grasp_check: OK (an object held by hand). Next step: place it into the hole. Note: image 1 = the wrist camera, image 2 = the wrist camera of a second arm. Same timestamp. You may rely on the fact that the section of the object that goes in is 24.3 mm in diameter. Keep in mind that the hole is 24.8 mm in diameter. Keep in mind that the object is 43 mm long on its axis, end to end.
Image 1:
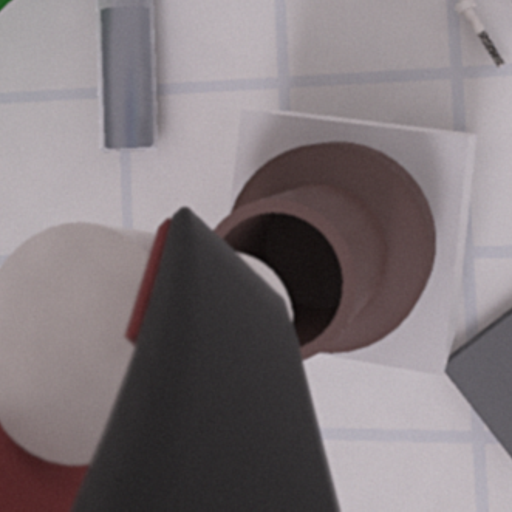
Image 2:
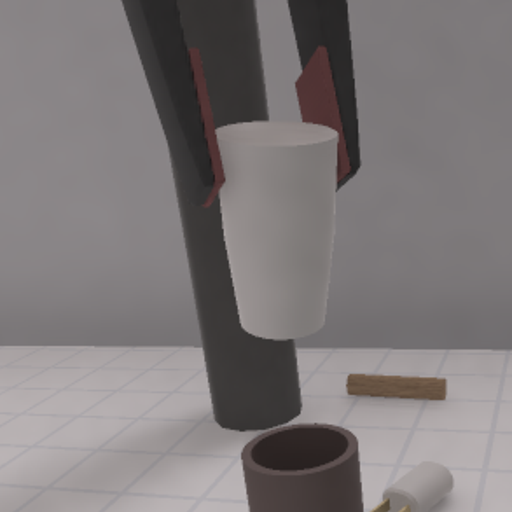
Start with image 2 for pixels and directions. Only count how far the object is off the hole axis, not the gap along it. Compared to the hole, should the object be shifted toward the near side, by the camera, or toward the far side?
Toward the near side, 1.1 mm.
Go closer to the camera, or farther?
Closer.
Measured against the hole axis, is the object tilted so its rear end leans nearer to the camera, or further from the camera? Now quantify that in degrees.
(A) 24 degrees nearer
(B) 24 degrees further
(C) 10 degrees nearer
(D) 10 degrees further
C
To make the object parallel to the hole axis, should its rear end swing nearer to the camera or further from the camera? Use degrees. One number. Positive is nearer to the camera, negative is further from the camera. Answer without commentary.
-10
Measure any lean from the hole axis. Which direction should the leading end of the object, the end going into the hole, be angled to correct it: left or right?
right
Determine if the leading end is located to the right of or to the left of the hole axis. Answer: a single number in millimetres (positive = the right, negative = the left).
-0.4
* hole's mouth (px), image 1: (275, 281)
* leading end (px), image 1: (230, 321)
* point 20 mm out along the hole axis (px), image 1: (247, 300)
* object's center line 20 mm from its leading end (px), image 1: (168, 328)
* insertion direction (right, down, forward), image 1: [0.23, 0.07, 0.97]
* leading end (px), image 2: (283, 320)
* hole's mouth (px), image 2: (299, 447)
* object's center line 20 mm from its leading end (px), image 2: (279, 239)
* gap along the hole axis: 33.0 mm
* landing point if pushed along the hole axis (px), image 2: (297, 445)
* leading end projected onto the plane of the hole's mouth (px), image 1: (279, 286)
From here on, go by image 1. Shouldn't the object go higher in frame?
Yes
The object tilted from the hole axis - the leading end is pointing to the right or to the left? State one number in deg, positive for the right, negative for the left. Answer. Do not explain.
8
